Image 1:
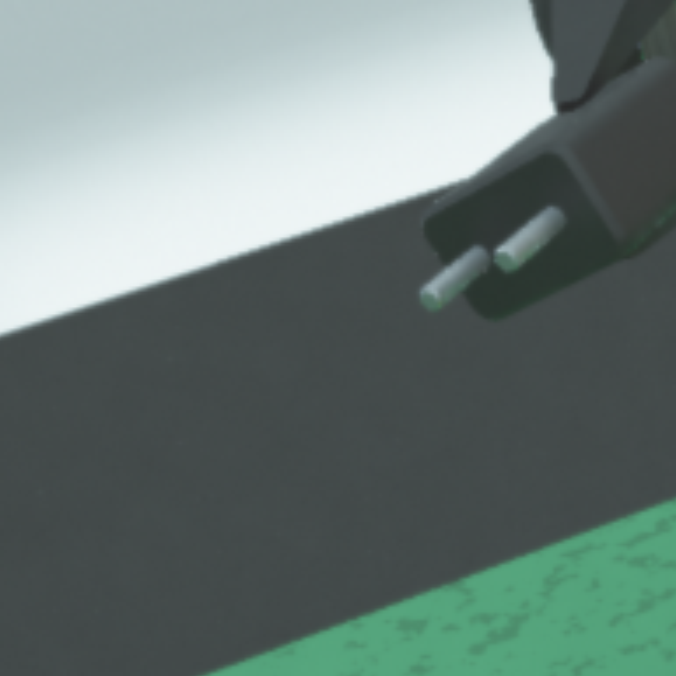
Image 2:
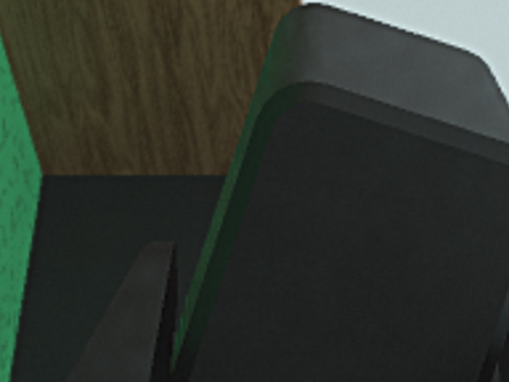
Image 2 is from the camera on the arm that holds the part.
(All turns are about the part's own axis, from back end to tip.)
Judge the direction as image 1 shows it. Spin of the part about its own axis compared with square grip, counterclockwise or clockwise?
Counterclockwise
